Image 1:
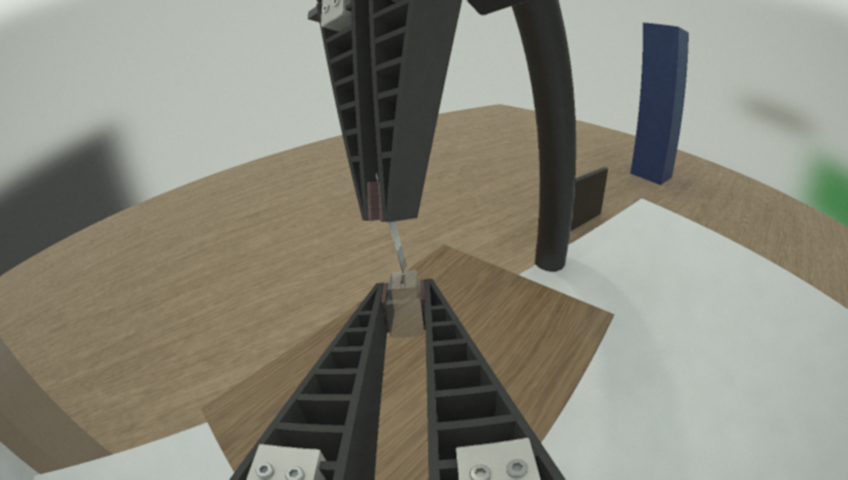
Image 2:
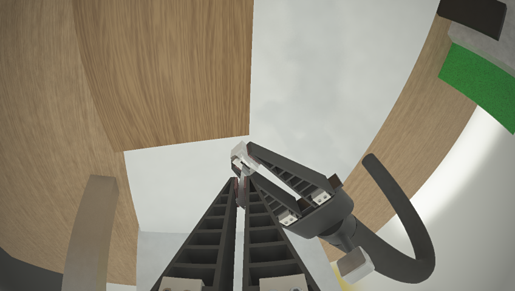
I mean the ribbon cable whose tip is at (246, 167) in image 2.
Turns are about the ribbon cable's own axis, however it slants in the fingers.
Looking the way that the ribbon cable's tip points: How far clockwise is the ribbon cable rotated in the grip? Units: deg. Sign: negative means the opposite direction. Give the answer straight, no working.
-32.2

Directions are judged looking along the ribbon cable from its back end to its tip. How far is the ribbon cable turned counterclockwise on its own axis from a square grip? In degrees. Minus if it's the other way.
+32.2

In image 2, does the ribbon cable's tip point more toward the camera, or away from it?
away
